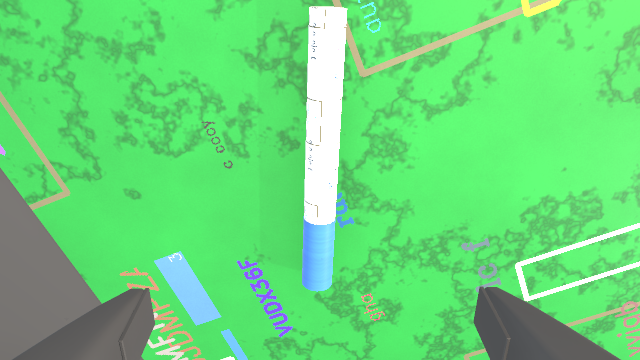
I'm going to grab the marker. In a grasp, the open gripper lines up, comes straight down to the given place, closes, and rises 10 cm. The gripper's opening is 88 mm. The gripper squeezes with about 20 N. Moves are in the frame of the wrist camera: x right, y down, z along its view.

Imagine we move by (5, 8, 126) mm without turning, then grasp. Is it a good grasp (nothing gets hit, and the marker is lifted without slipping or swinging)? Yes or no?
Yes

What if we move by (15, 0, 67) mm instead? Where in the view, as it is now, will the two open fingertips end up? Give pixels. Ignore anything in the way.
(246, 262) and (459, 262)

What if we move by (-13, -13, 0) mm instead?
(104, 256) and (428, 255)

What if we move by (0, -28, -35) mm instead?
(88, 209) and (534, 208)

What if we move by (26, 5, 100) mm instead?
(279, 260) and (461, 259)
